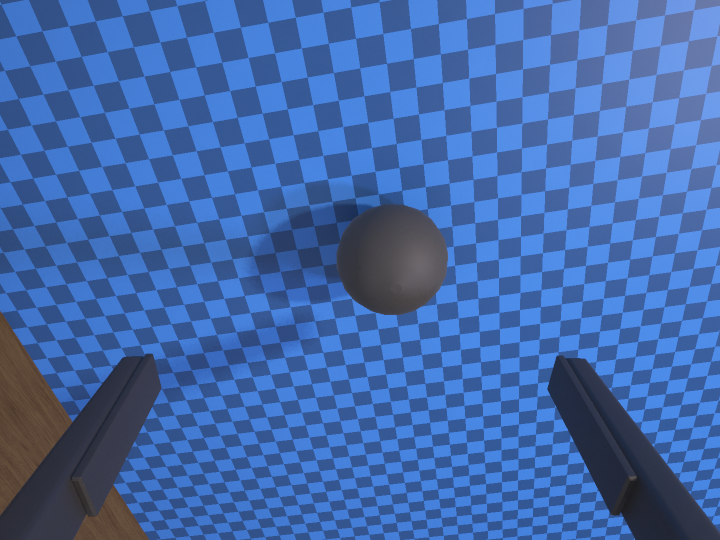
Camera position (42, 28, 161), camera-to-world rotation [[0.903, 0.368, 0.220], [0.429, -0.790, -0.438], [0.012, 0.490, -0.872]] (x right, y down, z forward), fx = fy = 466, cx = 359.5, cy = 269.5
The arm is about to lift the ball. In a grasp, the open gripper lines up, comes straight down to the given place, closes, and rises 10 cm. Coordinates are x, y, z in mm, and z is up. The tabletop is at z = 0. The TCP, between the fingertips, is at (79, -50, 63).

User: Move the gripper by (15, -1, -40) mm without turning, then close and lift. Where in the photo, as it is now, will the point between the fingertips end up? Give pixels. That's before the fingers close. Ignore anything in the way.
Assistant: (393, 310)

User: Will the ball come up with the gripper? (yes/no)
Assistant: no
